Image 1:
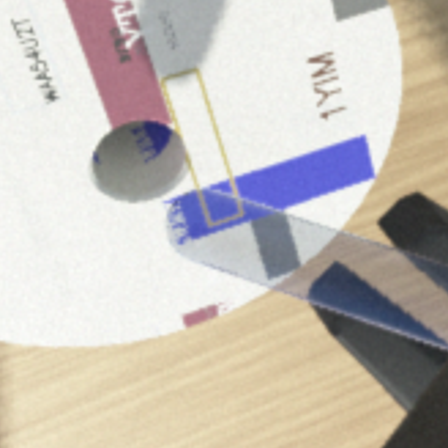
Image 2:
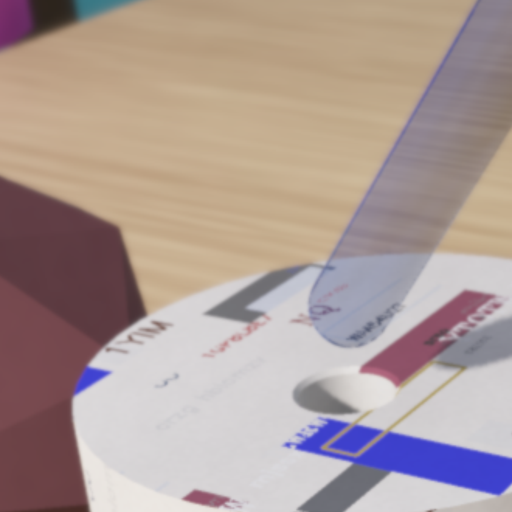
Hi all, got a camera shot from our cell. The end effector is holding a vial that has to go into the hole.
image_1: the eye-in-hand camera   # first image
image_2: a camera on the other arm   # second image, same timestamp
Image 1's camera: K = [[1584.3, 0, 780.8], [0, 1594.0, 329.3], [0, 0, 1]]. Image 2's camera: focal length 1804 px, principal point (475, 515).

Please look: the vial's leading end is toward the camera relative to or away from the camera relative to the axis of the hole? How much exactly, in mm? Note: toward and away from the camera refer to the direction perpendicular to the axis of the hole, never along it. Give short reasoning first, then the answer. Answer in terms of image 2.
Image 2: tip at (333, 334), hole at (346, 389)
Image 1: tip at (176, 216), hole at (140, 161)
Let g be the gap along the axis, d the offset away from image 2's camera, and s the offset to the right in image 2
s ≈ -0.8 mm
In image 2 it looks 5.9 mm out along the axis: 0.9 g + 0.43 d = 5.9
In image 1 it looks 7.3 mm out along the axis: 0.6 g - 0.69 d - 0.42 s = 7.3
Solving: g = 8.0 mm, d = -3.1 mm
So: Toward, 3.1 mm

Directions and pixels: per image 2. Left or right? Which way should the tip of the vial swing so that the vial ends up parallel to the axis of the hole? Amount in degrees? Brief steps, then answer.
Tip at (333, 334)
30 mm back along its center line: (464, 116)
If it were straight, that would be at (303, 48)
The difference has a component of 151.2 px right
At about 10.52 px/mm, that's 151.2 / 10.52 = 14.4 mm
Its back end leans asin(14.4 / 30) = 29° that way, so its tip points left
So: Right, 29°

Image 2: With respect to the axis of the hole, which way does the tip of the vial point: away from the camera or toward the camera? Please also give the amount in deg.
Away, 20°

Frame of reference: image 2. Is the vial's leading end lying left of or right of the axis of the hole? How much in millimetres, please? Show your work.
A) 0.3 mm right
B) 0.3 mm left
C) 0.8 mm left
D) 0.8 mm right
Tip at (333, 334), hole at (346, 389)
Gap along the axis ≈ 8.1 mm
Pushed straight in, it lands at (340, 403)
Its miss has a component of 7.4 px left
Scale that way ≈ 9.33 px/mm
Offset = 7.4 / 9.33 = 0.8 mm
So: C
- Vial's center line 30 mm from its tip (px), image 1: (388, 287)
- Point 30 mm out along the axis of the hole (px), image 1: (215, 318)
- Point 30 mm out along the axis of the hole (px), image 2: (318, 120)
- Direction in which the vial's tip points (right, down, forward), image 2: [-0.46, 0.62, 0.64]
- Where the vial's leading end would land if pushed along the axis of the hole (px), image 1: (157, 177)
